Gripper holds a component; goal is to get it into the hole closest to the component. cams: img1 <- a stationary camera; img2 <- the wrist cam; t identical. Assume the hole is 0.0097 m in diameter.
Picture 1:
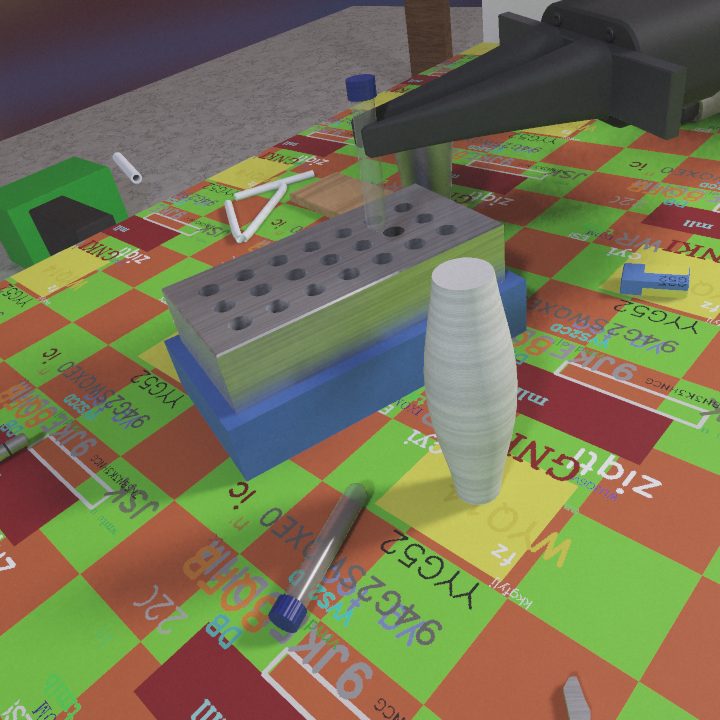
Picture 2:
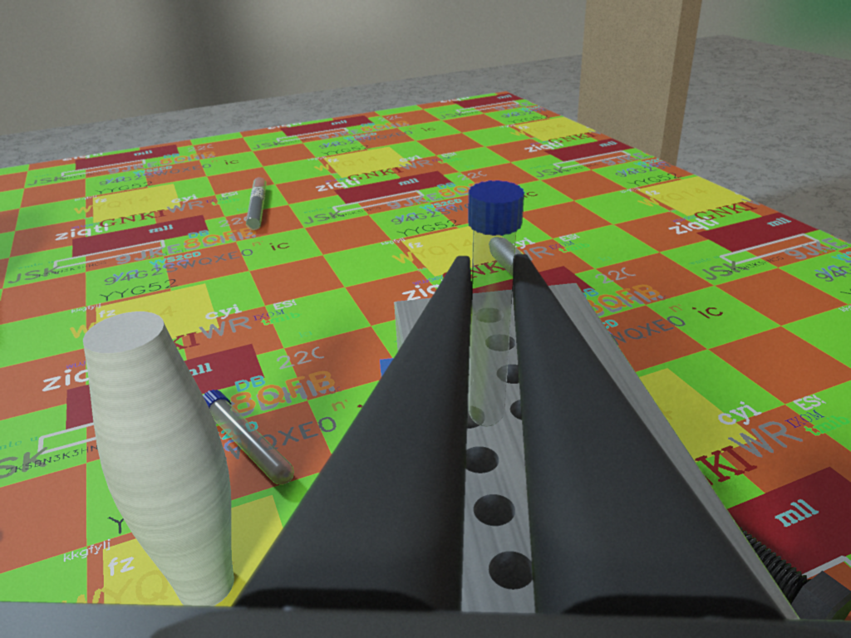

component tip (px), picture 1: [378, 230]
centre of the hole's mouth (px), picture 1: [383, 258]
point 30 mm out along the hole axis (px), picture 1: [373, 192]
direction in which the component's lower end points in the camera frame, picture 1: [0.13, 0.81, 0.58]
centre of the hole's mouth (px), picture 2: [479, 459]
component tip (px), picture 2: [486, 421]
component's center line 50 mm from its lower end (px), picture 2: [494, 236]
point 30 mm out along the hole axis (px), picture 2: [479, 362]
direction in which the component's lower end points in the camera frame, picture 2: [0.02, 0.82, 0.57]
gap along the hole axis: 12.5 mm
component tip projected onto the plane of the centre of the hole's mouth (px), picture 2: [485, 459]
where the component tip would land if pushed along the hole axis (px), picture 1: [382, 257]
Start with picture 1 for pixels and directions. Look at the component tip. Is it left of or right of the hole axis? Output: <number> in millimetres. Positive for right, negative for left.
-0.4
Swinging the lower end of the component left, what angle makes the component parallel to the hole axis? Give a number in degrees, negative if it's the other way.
-2
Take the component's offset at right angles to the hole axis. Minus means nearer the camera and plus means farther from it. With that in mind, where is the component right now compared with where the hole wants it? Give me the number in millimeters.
+1.5 mm
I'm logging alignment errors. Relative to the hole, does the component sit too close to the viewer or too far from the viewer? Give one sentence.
It sits too far from the viewer.
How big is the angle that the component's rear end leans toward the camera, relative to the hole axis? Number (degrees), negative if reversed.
-2
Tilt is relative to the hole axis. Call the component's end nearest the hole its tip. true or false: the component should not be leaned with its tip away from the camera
false
